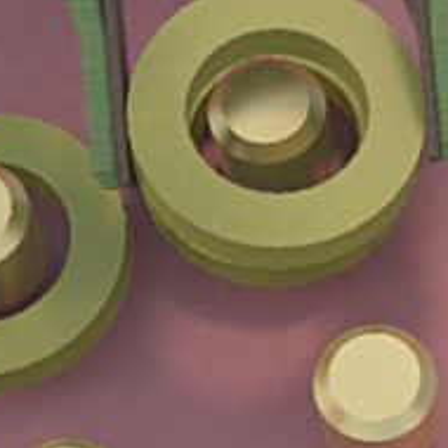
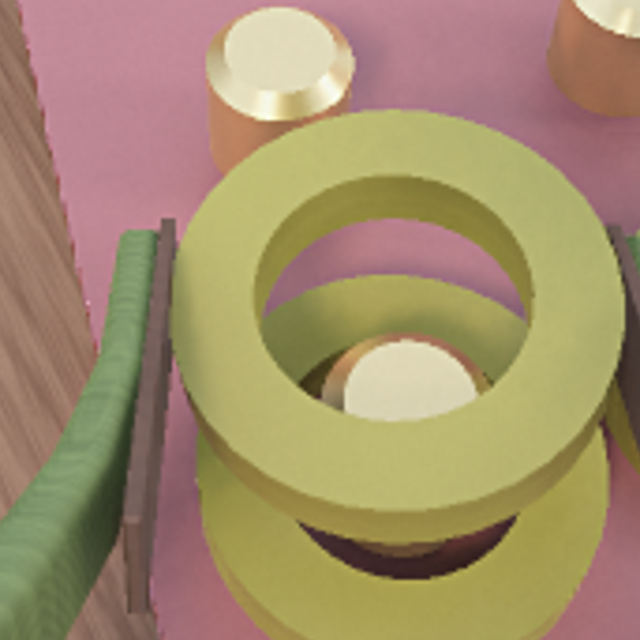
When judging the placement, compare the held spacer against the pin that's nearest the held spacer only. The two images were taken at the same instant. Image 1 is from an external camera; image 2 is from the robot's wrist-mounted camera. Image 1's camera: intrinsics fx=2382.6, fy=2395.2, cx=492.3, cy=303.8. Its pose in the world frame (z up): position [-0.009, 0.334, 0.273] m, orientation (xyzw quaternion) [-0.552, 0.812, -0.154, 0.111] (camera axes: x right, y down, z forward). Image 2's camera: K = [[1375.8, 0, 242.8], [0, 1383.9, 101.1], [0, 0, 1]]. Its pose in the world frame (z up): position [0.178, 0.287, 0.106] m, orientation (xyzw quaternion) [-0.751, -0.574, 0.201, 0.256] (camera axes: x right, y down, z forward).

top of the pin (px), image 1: [265, 103]
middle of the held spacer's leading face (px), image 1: [277, 135]
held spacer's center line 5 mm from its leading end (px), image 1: [277, 117]
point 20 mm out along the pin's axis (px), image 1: [249, 27]
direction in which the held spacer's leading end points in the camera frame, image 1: [-0.08, 0.38, 0.92]
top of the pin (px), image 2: [411, 401]
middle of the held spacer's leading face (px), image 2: [393, 331]
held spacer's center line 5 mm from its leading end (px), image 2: [392, 302]
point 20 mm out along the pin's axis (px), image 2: [435, 278]
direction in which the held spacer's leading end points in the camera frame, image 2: [0.10, 0.61, 0.78]
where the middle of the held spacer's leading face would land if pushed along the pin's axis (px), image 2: [391, 341]
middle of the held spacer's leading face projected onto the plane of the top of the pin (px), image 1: [279, 141]
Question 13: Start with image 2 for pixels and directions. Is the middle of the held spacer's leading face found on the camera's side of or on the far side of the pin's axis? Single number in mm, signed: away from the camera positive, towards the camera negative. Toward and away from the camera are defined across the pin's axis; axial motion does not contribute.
5.2
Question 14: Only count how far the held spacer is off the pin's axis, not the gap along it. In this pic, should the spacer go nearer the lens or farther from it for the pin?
Nearer
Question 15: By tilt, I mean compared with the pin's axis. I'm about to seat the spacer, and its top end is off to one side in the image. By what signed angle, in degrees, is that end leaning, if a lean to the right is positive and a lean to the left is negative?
-5°
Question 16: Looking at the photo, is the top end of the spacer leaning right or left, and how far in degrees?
Left, 5°
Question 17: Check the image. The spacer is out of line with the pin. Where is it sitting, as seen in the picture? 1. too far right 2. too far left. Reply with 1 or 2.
2
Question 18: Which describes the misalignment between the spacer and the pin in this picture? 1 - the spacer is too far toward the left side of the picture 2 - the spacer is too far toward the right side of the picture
1
